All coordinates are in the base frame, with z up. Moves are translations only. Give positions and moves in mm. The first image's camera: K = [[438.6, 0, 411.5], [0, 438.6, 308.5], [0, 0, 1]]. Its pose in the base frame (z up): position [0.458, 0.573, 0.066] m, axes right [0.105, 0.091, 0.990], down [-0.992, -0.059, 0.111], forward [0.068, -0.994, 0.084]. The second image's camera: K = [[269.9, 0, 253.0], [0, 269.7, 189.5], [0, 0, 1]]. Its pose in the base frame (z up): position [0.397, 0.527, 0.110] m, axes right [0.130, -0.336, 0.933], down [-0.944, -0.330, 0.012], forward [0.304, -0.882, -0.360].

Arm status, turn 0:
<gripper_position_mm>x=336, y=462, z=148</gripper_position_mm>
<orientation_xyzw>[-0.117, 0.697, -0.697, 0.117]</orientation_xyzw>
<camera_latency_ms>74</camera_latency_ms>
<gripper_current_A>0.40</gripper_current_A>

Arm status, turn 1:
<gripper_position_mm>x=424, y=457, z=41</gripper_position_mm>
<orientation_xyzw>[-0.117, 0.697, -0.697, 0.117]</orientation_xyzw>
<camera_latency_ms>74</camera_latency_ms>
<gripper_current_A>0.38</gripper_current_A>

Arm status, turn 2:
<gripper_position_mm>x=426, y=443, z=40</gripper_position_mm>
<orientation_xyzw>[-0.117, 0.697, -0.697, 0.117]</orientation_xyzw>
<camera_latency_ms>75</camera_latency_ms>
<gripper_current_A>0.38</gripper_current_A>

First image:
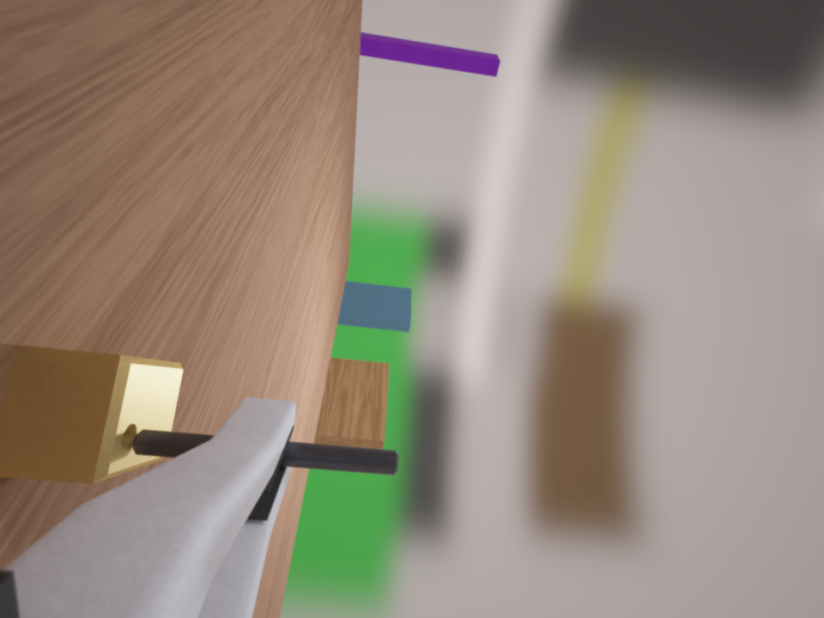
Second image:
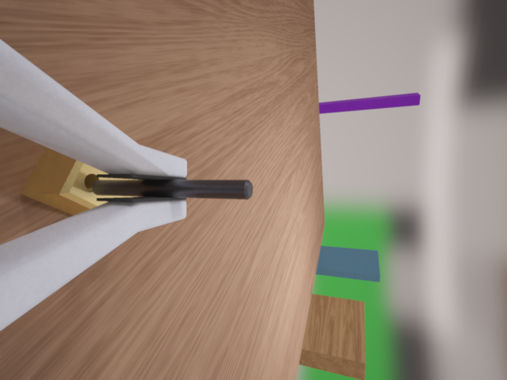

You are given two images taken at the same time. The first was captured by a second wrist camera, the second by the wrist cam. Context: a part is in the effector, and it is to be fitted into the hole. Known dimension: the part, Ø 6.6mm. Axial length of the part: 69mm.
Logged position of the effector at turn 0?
x=336, y=462, z=148
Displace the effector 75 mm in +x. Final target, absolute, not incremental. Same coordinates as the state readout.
x=501, y=443, z=40
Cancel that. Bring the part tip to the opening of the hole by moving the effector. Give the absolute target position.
x=428, y=445, z=39
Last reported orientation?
[-0.117, 0.697, -0.697, 0.117]
